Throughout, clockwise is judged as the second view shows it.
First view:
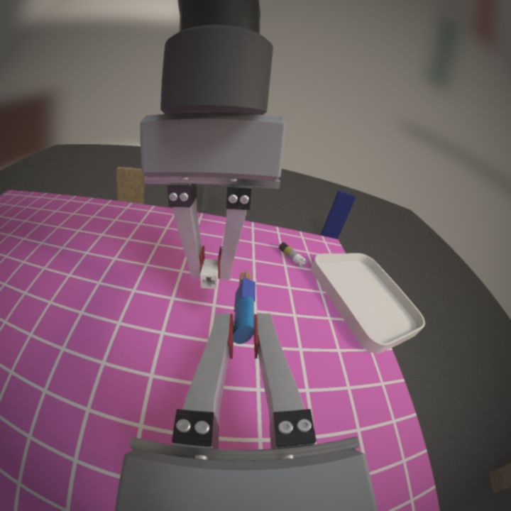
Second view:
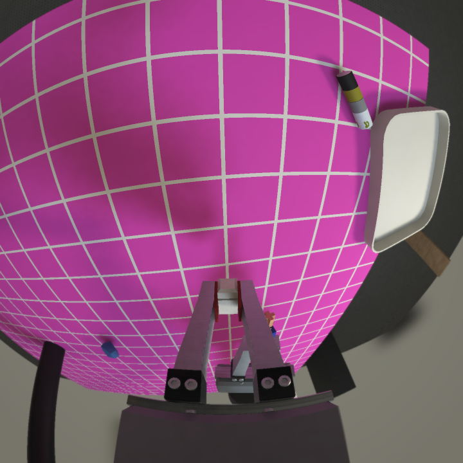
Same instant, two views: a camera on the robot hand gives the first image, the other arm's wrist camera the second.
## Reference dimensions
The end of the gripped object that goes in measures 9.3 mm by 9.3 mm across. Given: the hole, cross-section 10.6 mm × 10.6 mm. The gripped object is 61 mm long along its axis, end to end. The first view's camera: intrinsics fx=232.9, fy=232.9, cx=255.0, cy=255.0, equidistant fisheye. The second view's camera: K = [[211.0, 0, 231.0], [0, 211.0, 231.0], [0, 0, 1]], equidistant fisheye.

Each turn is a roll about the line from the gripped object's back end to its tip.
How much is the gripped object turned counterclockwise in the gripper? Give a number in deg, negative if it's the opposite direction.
23
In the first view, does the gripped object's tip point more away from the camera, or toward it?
away
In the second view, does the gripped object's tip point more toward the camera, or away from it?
toward
